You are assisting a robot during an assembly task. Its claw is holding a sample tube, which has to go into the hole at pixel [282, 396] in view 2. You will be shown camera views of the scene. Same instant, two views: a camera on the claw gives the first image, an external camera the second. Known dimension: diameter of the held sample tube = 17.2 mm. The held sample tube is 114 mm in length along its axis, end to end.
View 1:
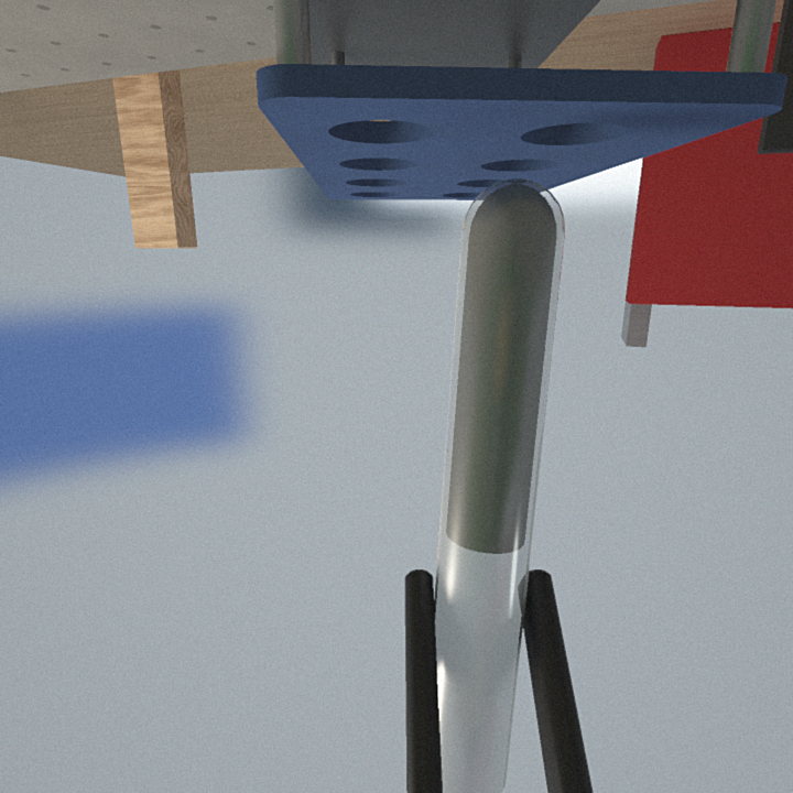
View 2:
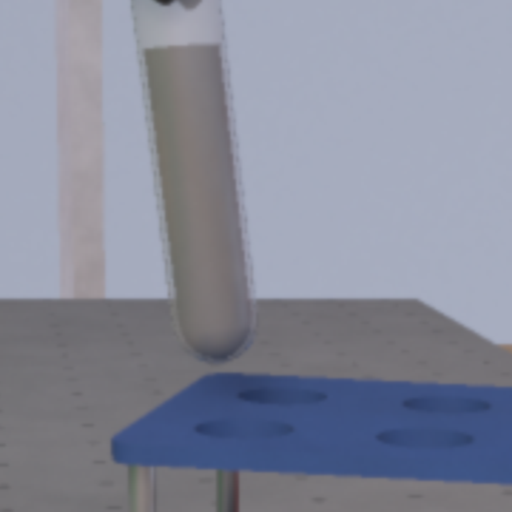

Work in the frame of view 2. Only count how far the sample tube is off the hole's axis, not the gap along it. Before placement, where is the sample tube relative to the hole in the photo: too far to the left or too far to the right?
It's too far to the left.
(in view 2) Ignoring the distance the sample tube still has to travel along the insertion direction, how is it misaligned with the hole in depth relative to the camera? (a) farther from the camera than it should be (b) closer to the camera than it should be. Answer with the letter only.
b
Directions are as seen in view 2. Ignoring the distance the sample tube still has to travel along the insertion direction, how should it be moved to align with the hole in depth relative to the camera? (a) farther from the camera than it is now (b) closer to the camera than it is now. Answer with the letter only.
a
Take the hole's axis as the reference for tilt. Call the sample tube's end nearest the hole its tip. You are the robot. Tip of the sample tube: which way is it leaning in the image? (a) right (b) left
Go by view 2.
a
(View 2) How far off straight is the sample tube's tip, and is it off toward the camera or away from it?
2.1°, away from the camera
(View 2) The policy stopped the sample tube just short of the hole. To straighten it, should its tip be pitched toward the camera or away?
Its tip should be pitched toward the camera.
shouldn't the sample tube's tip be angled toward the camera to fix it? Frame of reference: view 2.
yes
